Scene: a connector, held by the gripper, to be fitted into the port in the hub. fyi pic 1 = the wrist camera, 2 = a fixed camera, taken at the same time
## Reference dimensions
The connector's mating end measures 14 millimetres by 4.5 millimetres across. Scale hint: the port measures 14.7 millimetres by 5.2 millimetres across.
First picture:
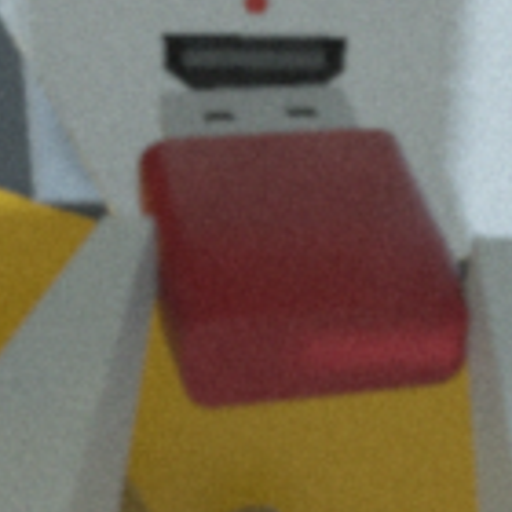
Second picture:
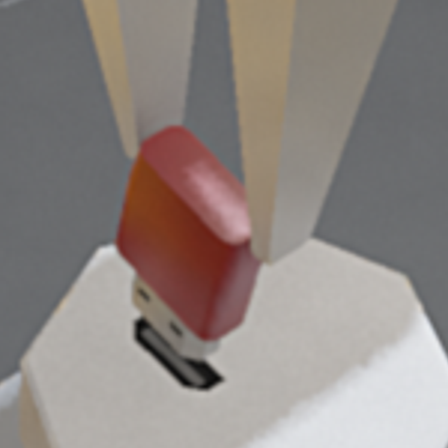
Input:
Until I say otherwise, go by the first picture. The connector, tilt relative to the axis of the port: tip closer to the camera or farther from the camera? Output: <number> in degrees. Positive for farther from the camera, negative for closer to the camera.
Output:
-1.0
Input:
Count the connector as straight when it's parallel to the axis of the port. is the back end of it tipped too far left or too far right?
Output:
right
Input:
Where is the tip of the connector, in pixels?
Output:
[250, 113]
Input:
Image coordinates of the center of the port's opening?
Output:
[255, 63]
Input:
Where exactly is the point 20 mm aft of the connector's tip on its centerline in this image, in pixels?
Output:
[299, 259]
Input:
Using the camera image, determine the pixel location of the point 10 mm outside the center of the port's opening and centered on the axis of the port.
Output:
[260, 124]
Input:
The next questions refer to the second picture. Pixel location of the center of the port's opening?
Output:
[173, 353]
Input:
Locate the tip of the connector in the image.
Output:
[168, 321]
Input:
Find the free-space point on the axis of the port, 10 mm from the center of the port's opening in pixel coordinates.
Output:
[178, 305]
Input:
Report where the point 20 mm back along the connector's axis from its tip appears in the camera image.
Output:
[191, 232]
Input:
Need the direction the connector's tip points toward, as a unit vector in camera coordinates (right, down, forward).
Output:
[0.01, 0.50, 0.87]
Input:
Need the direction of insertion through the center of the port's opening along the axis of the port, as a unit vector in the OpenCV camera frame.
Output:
[0.07, 0.58, 0.81]
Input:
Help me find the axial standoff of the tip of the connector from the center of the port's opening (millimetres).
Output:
7
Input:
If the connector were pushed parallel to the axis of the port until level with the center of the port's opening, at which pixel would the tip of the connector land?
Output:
[165, 353]
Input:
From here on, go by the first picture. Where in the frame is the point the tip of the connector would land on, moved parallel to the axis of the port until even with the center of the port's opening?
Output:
[247, 72]
